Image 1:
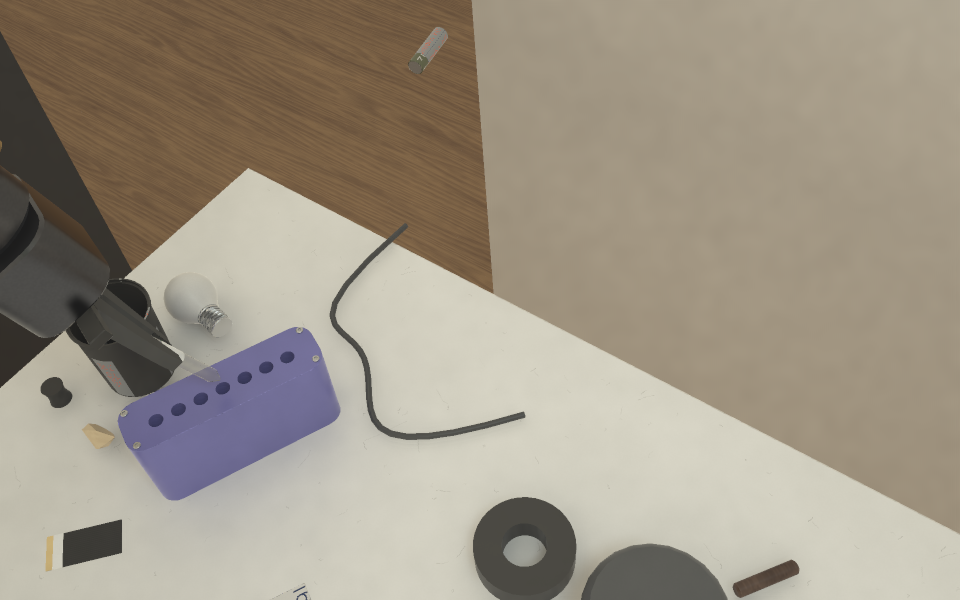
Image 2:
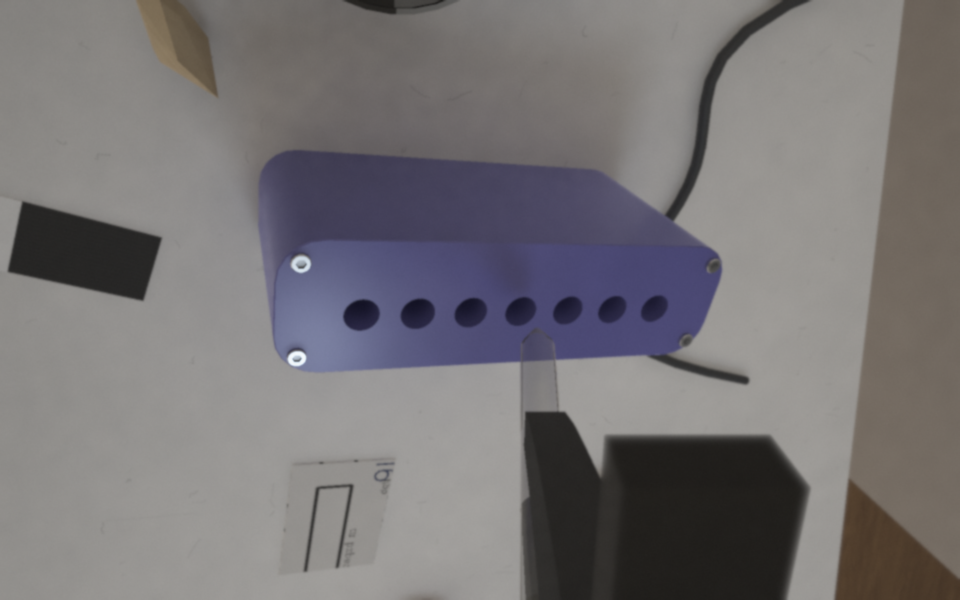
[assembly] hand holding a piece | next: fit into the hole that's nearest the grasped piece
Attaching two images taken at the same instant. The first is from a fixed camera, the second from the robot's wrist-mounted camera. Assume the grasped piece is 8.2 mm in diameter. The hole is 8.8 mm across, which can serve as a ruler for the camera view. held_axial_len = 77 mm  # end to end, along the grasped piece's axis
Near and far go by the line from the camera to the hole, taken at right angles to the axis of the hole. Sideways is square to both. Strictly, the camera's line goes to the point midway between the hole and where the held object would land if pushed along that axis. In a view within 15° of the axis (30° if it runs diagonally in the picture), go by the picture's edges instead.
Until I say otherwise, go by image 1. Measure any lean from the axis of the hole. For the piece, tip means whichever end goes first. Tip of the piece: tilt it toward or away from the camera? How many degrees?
Toward, 3°

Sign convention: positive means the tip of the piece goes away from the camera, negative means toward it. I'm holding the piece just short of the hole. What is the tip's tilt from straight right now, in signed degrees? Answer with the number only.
3

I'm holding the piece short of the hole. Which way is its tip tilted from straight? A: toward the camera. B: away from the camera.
B

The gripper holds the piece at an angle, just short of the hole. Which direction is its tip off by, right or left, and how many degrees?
Right, 22 degrees
